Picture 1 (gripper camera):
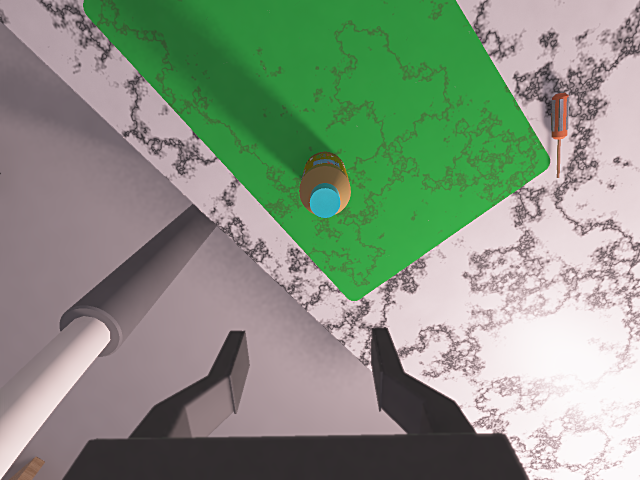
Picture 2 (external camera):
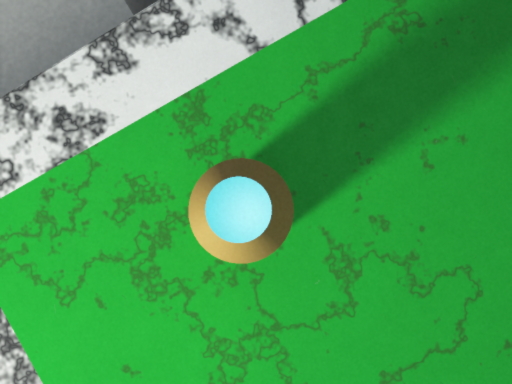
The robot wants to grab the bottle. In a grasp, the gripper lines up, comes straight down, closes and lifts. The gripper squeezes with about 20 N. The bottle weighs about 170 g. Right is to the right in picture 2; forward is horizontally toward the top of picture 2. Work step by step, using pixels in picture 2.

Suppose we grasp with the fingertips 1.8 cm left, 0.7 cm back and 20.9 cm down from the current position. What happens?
Open fingertips: (162, 263) and (180, 142)
Their height above the table: 11.3 cm
Way in: clear.
Between the pads: nothing. They close 0.7 cm to the side of it.
Answer: The fingers miss it, and close on air.
